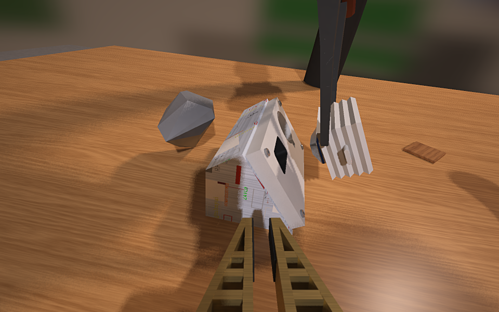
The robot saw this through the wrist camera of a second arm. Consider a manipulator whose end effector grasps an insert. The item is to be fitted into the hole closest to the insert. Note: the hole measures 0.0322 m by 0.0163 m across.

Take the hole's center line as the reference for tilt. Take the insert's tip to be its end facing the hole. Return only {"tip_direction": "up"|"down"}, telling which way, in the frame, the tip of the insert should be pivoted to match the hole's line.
{"tip_direction": "down"}
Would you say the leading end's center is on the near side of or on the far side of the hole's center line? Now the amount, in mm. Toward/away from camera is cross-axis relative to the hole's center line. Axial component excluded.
Unclear from this view: somewhere between 5.0 mm to the near side and 7.0 mm to the far side. A closer look or another angle would help.
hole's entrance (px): (281, 153)
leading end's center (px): (312, 144)
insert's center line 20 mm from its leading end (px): (342, 137)
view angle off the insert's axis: 79°
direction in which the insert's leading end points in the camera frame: [-0.87, 0.22, 0.45]
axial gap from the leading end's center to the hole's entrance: 21.6 mm
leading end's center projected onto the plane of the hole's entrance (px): (283, 155)
